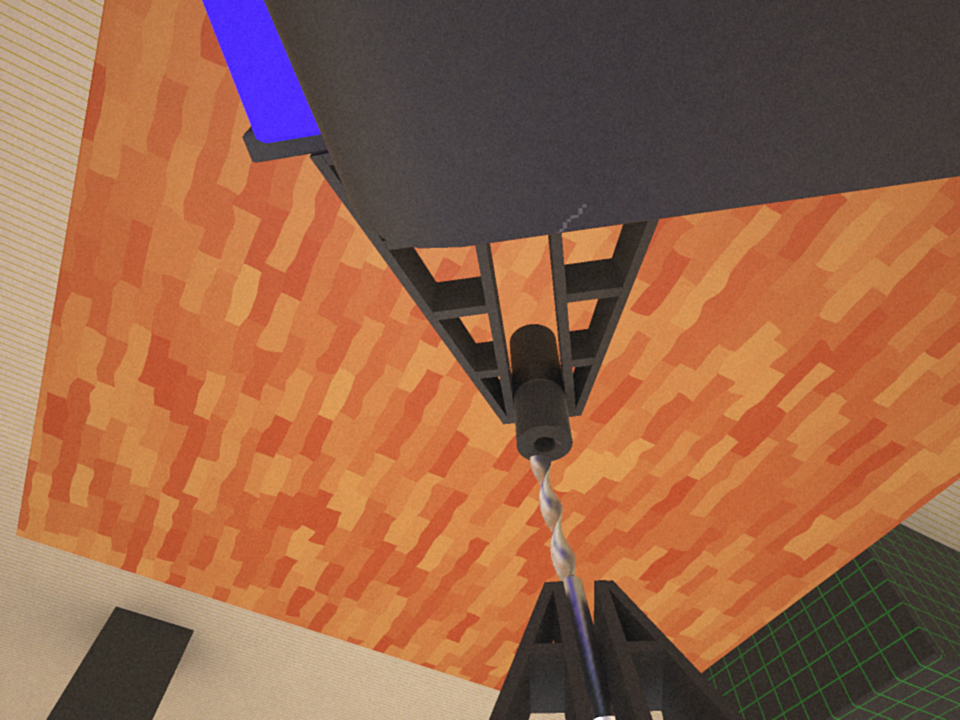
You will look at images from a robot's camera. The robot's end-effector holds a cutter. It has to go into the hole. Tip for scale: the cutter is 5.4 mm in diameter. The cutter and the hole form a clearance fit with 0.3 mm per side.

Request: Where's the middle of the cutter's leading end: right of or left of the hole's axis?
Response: Left
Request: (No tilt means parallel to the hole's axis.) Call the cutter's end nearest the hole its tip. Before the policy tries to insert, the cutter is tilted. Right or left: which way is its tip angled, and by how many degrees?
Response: Left, 6 degrees
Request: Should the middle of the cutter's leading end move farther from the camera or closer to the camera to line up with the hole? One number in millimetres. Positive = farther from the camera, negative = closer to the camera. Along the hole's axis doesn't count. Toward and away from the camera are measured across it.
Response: -2.7
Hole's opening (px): [544, 444]
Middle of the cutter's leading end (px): [539, 458]
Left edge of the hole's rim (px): [533, 445]
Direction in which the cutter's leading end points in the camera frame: [-0.11, -0.65, 0.75]
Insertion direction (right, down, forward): [-0.01, -0.66, 0.75]
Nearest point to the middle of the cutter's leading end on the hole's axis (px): [545, 450]
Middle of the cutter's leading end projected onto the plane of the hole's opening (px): [539, 451]
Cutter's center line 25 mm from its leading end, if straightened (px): [548, 543]
